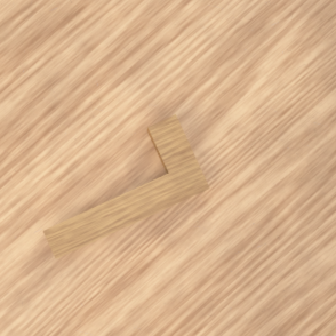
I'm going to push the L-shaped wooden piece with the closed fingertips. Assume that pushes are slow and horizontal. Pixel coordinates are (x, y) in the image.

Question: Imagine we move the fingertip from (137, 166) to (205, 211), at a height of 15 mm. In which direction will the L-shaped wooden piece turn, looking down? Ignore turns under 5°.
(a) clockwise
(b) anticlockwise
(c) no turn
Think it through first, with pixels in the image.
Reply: In the image, it goes mostly right.
The center of mass is at (137, 194).
The push's line passes above the center of mass.
Pushing right, above the center of mass, turns it clockwise.
Answer: a
